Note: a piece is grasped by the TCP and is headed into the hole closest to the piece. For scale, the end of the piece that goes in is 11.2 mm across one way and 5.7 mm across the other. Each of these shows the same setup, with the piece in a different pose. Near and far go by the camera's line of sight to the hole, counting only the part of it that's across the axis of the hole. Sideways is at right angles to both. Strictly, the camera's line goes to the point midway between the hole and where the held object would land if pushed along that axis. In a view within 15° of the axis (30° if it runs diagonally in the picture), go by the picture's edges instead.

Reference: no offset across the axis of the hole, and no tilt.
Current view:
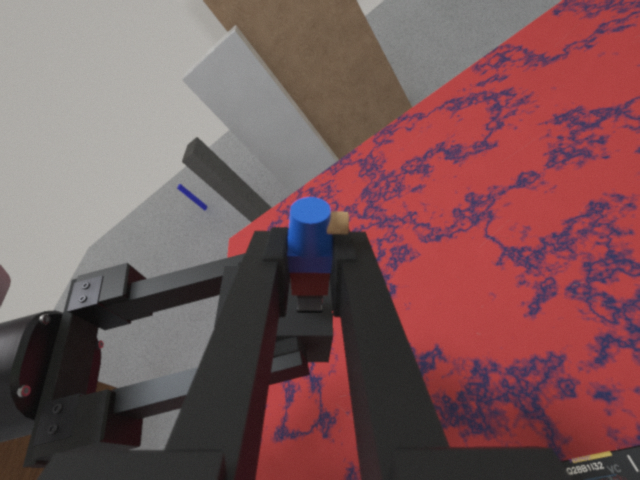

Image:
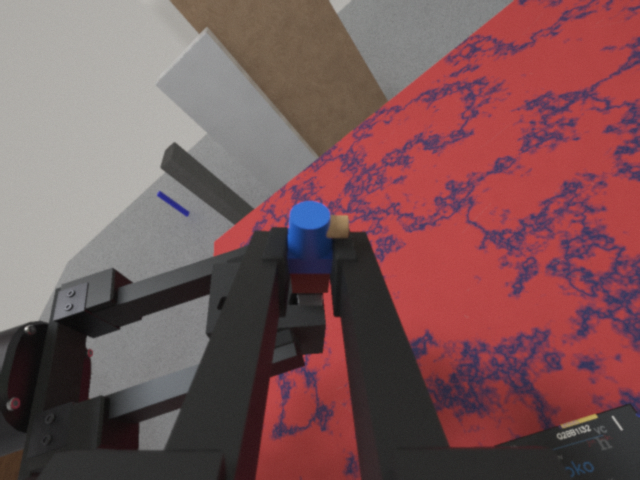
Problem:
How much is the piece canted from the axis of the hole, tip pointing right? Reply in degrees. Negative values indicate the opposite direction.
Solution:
0

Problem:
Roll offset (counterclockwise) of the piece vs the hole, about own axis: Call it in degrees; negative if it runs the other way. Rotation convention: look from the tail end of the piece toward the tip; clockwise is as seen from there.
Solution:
-4

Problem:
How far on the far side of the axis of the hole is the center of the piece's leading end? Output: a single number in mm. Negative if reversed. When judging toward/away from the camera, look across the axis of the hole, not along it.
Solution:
-2

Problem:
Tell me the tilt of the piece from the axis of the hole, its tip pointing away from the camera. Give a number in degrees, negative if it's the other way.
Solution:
3

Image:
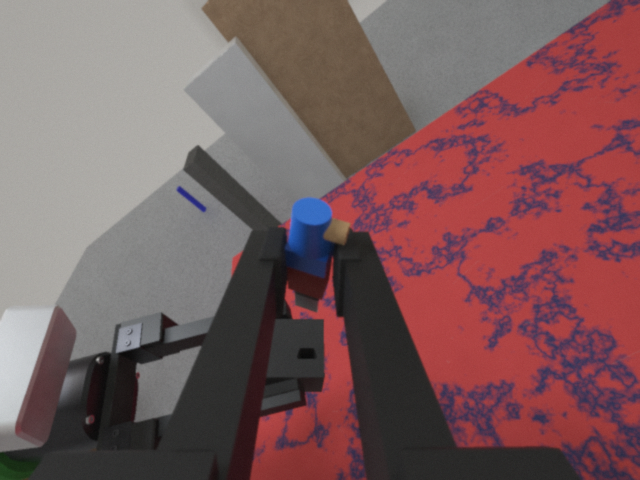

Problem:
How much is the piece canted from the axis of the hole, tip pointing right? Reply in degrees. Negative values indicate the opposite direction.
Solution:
-1

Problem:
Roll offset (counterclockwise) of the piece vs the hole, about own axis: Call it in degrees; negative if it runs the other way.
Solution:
-19

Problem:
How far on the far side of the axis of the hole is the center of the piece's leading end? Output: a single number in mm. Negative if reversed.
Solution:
4

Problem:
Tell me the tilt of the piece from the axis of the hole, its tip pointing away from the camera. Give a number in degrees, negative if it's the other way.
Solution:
0

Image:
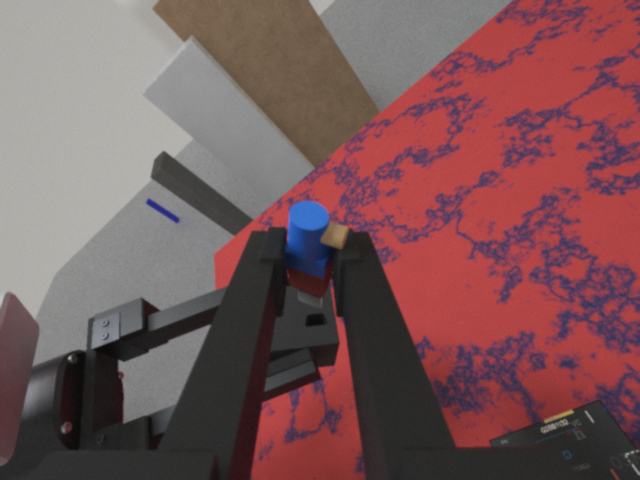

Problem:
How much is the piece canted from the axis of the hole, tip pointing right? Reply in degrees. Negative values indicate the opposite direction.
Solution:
1

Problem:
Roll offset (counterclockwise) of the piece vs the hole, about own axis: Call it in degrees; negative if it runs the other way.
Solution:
-29

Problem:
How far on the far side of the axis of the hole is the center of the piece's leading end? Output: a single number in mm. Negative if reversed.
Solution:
-1

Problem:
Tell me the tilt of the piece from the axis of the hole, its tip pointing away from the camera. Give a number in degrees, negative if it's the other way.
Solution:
4

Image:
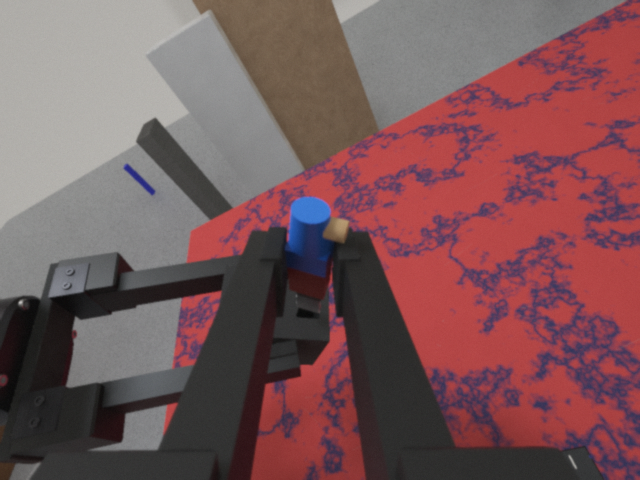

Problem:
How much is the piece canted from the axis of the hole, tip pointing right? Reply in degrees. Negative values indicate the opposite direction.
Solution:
10

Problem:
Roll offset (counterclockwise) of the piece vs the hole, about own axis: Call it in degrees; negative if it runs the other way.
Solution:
-18

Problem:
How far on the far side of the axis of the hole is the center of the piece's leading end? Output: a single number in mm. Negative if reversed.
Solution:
-2

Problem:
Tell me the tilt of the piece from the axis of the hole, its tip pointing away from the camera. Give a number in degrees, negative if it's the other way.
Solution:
4

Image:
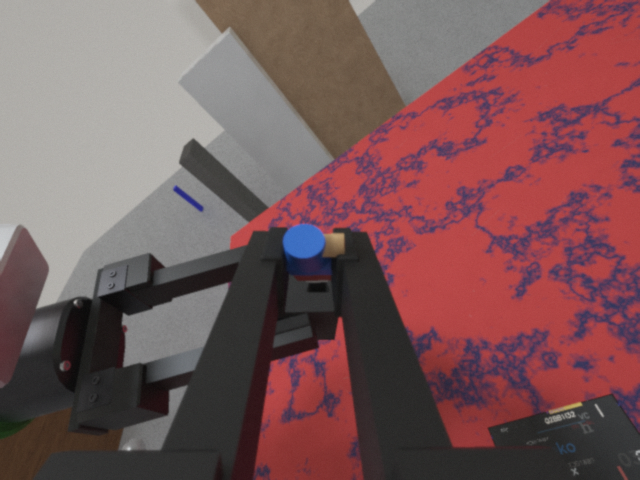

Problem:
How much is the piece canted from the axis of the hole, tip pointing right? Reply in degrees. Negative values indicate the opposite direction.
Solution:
4

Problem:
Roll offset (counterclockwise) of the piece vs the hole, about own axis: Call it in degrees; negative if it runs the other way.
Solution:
-1

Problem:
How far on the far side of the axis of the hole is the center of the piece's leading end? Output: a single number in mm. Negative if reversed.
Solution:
-2

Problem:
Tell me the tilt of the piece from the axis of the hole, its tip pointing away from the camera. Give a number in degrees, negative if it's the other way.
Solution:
20

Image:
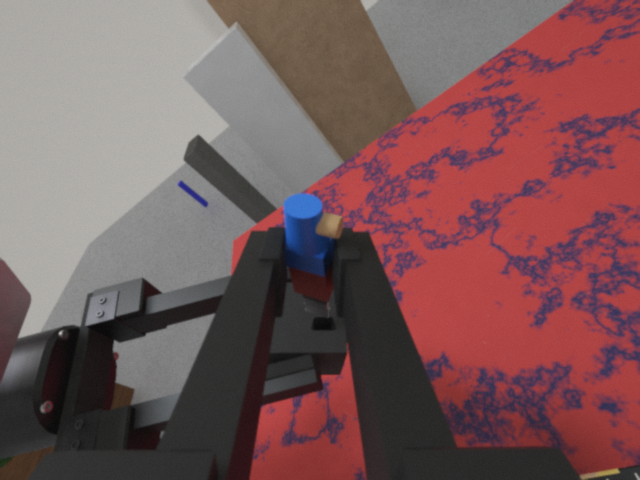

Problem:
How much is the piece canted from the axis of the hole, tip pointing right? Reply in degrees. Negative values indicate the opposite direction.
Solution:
6

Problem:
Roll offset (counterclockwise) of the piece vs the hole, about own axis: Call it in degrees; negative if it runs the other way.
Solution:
-21

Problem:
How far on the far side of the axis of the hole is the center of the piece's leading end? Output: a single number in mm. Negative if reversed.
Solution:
3

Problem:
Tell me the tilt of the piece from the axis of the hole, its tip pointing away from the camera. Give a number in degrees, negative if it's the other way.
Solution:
-4

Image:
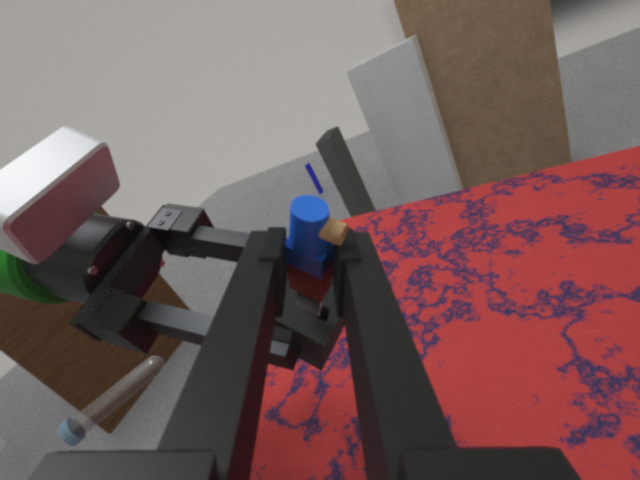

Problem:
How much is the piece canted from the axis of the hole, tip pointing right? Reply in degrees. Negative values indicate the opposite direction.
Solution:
1

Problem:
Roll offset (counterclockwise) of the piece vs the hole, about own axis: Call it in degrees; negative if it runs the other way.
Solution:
1

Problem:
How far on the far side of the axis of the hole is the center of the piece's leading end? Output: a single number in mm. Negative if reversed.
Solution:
-2

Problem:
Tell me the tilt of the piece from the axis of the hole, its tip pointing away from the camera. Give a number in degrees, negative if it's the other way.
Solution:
-1
